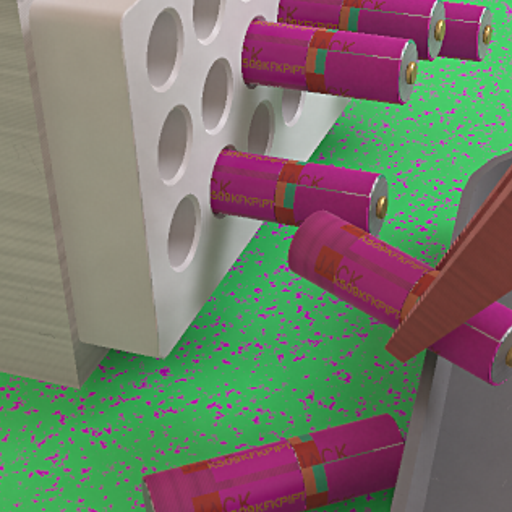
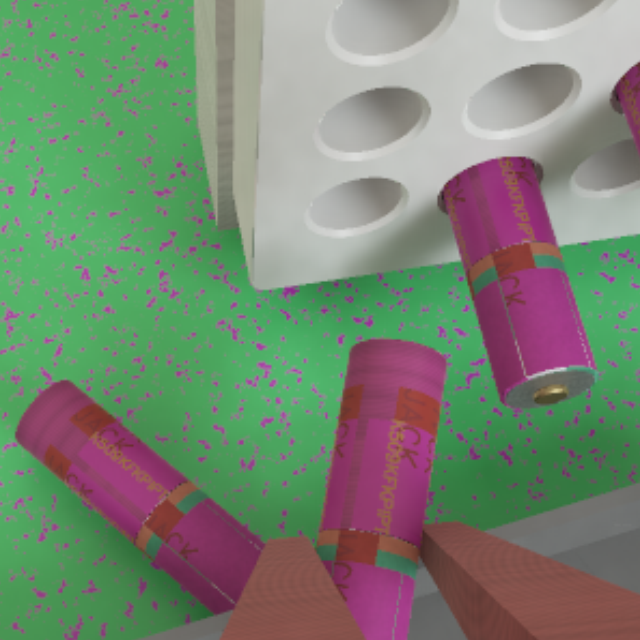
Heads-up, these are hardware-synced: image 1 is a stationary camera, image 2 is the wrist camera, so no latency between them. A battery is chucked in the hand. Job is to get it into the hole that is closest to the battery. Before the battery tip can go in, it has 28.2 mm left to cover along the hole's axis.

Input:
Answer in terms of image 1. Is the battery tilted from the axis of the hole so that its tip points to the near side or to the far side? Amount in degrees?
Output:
Far side, 13°
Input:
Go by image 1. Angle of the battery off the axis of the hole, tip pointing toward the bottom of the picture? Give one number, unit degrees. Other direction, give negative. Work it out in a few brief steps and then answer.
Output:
Tip at (309, 241)
30 mm back along its center line: (426, 306)
If it were straight, that would be at (451, 266)
The difference has a component of 43.4 px toward the bottom of the picture
At about 5.11 px/mm, that's 43.4 / 5.11 = 8.5 mm
Its back end leans asin(8.5 / 30) = 16° that way, so its tip points toward the top of the picture
Answer: -16
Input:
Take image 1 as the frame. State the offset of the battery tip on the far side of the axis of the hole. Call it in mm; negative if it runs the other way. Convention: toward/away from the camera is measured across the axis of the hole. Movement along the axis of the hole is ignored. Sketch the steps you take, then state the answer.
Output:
Image 1: tip at (309, 241), hole at (184, 233)
Image 2: tip at (398, 355), hole at (356, 208)
Let g be the gap along the axis, d the offset away from image 1's camera, and s the offset downward in image 1
s ≈ -2.8 mm
In image 1 it looks 25.2 mm out along the axis: 0.92 g + 0.39 d = 25.2
In image 2 it looks 0.9 mm across the axis (right is positive): 0.65 d - 0.76 s = 0.9
Solving: g = 28.2 mm, d = -1.9 mm
Answer: -1.9
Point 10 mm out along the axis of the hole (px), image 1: (228, 240)
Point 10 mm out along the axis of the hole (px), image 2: (369, 262)
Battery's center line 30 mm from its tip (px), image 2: (367, 551)
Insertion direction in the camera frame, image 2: [-0.13, -0.91, 0.38]
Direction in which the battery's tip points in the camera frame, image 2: [0.20, -0.94, 0.26]
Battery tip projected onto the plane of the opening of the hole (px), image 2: (359, 196)
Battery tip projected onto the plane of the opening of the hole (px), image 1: (183, 219)
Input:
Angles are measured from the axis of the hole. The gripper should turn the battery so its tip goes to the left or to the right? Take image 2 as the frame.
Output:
So the tip goes to the left.
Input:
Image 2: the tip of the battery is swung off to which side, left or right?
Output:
right
